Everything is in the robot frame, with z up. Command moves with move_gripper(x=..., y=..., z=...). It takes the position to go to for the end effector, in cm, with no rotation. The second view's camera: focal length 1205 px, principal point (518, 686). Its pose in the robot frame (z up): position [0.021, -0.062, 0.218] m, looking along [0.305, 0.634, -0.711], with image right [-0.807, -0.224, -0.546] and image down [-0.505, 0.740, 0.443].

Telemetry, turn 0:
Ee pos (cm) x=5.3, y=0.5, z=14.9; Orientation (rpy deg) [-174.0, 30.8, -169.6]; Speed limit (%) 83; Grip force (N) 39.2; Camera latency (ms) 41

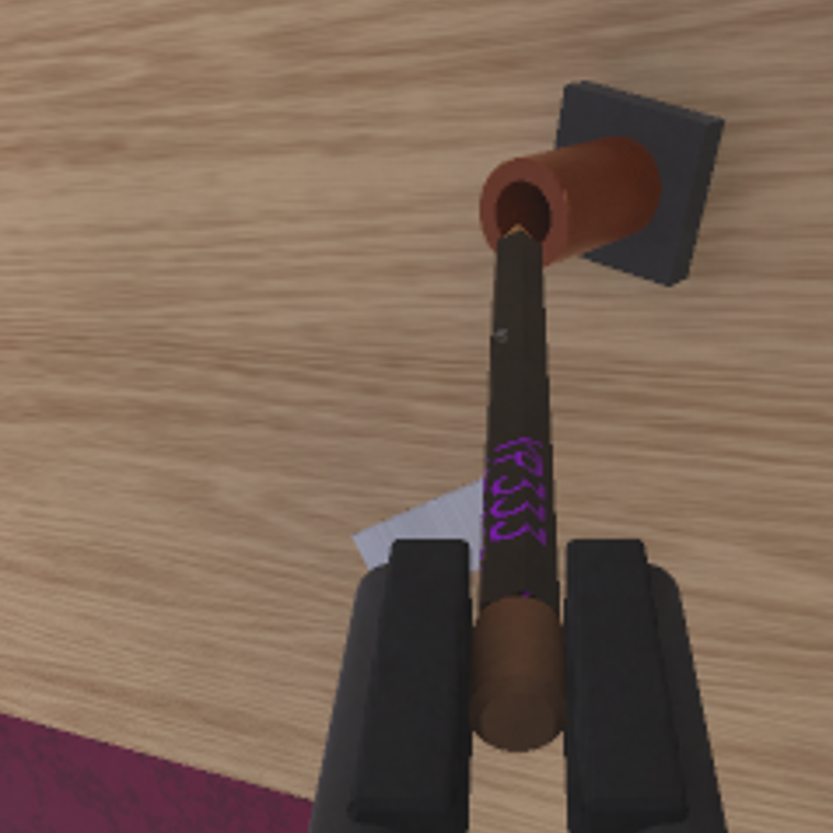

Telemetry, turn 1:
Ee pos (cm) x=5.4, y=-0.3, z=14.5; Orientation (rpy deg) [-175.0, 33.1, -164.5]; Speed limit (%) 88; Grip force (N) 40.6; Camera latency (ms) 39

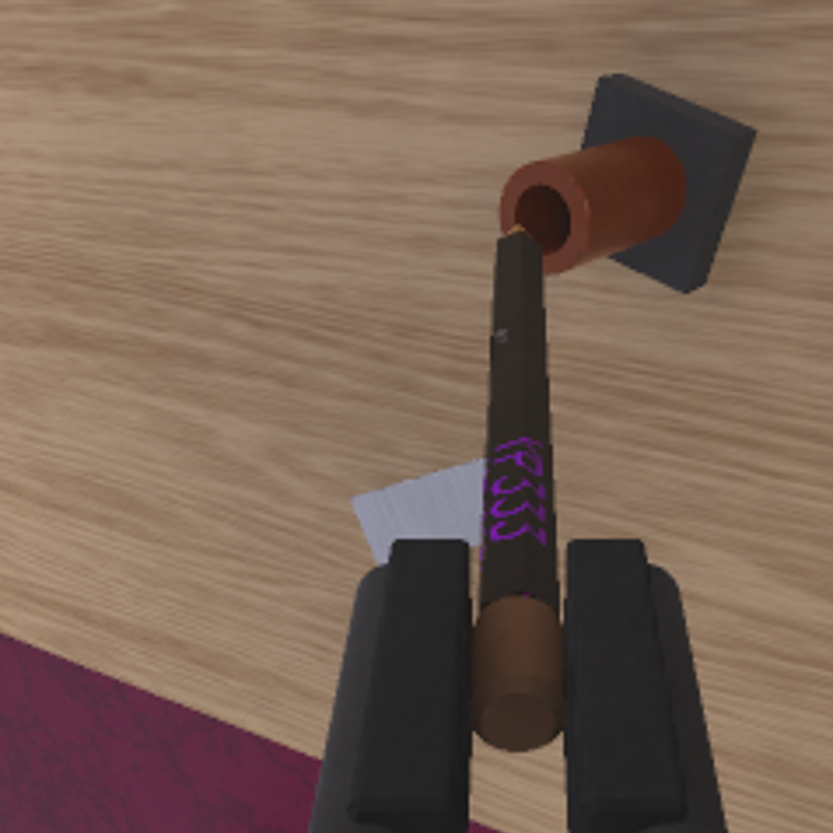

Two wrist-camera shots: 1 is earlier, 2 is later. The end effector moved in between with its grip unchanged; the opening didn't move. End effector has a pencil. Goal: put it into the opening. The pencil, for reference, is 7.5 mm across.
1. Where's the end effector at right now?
x=5.4, y=-0.3, z=14.5
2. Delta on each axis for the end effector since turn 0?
x=0.1, y=-0.8, z=-0.4
